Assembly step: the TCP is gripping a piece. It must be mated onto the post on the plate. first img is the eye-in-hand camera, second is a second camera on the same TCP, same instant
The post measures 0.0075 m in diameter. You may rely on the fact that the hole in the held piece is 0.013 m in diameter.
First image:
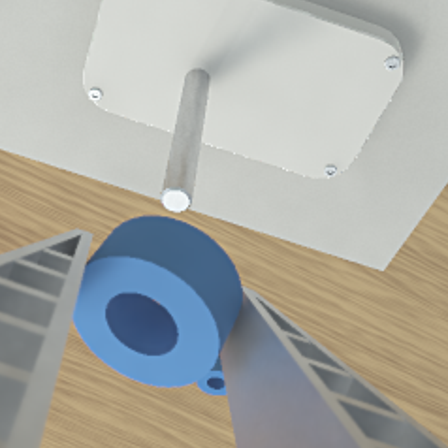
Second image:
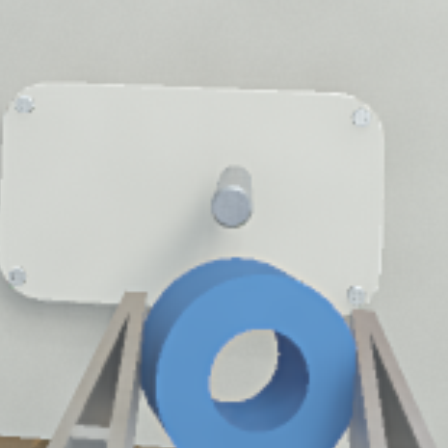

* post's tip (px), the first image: (175, 201)
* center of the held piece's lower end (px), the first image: (170, 279)
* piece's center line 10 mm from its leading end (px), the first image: (147, 314)
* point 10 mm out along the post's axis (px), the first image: (170, 228)
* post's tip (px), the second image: (231, 207)
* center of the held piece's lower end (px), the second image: (232, 354)
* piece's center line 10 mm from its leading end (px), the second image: (253, 374)
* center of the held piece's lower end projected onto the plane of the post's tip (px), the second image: (235, 299)
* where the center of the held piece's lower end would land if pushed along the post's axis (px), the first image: (192, 146)
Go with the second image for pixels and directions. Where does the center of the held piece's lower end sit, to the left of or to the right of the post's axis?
right
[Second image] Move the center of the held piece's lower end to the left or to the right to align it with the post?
left
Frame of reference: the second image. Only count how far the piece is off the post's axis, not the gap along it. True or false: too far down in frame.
True
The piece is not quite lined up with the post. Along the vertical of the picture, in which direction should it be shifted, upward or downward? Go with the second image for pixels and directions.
Upward
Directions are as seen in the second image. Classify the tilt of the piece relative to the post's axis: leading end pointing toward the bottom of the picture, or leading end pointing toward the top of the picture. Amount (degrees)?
2 degrees up
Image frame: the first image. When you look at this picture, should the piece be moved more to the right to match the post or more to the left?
left
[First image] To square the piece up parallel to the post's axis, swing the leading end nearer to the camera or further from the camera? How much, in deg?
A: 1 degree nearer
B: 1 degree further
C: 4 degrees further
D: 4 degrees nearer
D
